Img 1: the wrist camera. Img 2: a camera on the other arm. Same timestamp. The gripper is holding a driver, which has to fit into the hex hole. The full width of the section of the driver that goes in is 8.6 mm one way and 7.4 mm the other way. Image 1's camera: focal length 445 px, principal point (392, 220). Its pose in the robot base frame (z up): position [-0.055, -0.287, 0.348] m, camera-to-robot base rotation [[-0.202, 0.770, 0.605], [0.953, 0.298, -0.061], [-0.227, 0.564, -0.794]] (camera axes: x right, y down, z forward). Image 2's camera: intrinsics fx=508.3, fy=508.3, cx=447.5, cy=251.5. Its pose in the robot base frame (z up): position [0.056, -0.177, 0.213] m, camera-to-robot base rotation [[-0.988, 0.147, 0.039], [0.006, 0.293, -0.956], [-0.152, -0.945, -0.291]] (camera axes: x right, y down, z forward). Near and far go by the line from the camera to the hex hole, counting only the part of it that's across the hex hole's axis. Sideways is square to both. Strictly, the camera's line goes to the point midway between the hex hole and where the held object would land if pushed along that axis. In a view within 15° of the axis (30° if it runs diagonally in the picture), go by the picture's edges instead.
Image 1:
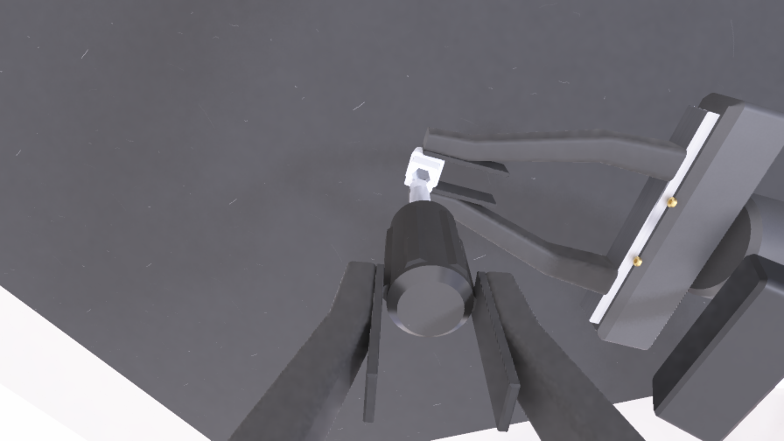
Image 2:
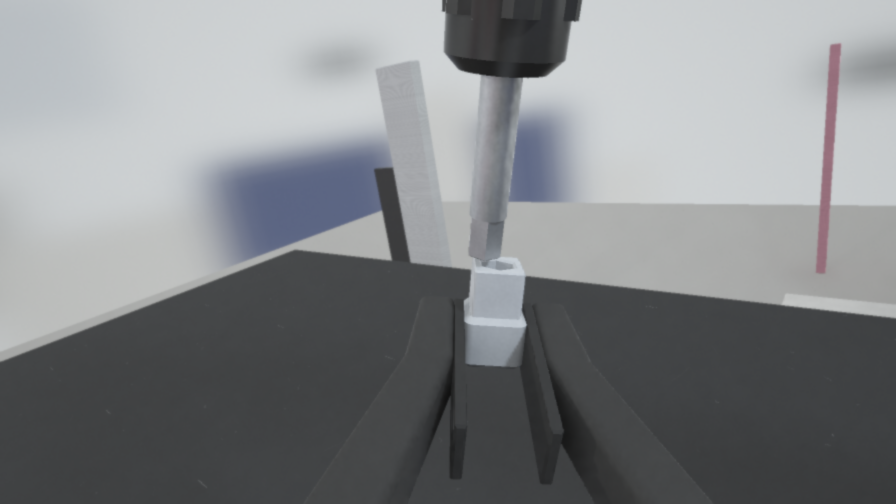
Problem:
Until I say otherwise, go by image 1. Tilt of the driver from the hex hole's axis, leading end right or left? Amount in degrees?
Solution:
10° left

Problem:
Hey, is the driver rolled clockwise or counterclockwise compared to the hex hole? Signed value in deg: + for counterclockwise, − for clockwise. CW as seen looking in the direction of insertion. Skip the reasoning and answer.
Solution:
-2

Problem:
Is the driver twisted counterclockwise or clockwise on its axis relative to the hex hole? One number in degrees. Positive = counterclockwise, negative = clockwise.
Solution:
-2

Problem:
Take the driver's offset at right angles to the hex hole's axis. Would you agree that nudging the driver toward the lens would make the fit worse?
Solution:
No

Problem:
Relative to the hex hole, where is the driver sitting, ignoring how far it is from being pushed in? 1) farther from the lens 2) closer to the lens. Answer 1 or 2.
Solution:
1
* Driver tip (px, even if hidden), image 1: (418, 186)
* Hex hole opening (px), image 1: (420, 177)
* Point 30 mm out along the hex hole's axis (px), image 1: (410, 199)
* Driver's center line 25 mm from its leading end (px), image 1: (421, 209)
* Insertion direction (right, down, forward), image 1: [0.19, -0.38, 0.90]
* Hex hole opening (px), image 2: (498, 264)
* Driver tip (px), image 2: (484, 254)
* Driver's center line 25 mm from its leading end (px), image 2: (494, 150)
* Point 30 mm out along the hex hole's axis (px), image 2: (510, 135)
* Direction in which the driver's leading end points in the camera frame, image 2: [-0.06, 0.89, 0.45]
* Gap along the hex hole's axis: 2 mm
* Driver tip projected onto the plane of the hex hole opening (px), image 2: (483, 263)
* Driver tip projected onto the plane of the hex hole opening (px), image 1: (419, 184)

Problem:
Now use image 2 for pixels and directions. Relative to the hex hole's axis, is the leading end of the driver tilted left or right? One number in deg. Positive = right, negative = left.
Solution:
-1

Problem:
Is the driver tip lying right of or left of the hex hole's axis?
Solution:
Left

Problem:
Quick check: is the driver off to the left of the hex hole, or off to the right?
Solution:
It's off to the left.
